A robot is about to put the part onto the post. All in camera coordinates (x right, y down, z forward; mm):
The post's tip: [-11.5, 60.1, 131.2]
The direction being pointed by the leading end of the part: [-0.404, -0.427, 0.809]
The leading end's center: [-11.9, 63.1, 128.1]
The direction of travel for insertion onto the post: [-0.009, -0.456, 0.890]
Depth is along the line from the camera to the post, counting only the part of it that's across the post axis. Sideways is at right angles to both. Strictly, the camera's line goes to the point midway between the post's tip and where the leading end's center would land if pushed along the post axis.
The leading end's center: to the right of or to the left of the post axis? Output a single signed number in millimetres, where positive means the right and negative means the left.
-0.3

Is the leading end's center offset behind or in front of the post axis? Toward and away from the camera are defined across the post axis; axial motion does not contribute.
behind

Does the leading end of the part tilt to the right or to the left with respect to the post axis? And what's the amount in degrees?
23.3° left
